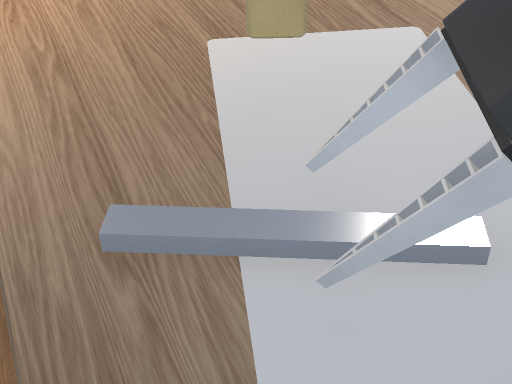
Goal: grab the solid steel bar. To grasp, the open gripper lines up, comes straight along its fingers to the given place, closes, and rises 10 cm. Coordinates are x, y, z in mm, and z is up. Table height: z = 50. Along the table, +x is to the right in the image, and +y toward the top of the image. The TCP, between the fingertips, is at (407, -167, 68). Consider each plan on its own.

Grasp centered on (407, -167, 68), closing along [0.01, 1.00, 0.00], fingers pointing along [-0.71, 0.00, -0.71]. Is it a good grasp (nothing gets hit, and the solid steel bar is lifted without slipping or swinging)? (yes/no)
no

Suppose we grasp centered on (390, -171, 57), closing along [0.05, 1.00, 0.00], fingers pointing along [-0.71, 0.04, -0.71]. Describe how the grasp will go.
It's held firmly, and lifts cleanly.

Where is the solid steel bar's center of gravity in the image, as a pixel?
(291, 233)

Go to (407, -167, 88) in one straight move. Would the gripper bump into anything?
No.

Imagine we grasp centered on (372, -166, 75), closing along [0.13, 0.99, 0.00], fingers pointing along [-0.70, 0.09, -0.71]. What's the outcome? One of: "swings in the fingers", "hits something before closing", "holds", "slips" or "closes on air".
closes on air

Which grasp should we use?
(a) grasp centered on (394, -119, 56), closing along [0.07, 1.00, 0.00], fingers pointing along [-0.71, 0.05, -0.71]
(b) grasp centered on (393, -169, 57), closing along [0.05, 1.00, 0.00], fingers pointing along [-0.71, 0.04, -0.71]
(b)

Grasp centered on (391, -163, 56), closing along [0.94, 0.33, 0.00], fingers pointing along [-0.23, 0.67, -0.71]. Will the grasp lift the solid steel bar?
No

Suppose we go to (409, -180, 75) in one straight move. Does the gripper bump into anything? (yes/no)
no
